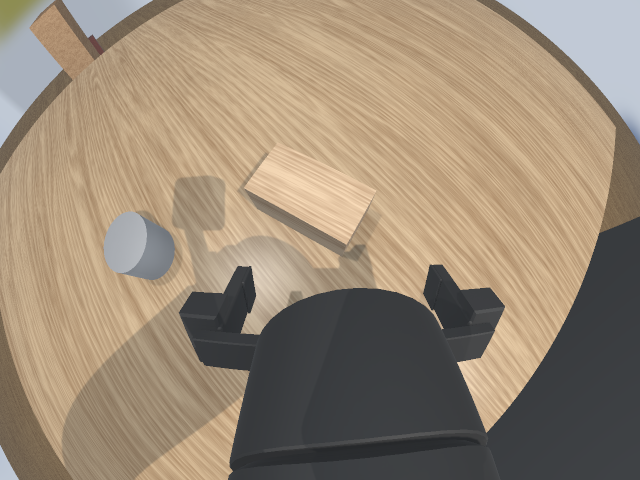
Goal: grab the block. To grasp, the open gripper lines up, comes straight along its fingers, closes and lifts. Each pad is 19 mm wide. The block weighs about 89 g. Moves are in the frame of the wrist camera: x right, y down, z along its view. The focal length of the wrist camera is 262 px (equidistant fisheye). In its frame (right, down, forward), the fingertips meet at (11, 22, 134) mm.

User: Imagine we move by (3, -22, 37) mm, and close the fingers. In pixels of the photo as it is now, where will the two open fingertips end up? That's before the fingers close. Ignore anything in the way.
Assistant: (271, 239) and (409, 238)

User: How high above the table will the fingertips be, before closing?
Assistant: 37 mm

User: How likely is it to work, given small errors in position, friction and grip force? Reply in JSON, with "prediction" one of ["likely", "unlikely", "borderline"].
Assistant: {"prediction": "unlikely"}

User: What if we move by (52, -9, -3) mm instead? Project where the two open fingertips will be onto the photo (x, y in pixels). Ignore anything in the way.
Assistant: (353, 265) and (502, 260)

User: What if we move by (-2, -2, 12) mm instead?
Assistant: (256, 273) and (415, 272)

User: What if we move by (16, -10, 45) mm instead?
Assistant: (292, 256) and (422, 255)

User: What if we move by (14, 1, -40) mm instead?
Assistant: (264, 300) and (489, 292)
